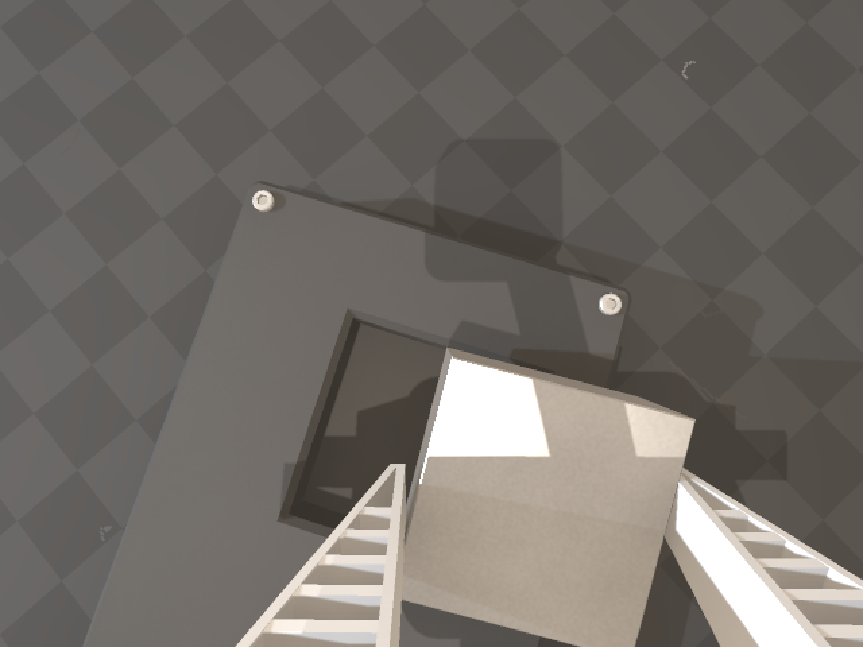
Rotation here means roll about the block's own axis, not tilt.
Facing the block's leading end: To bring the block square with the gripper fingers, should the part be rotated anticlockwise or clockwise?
clockwise
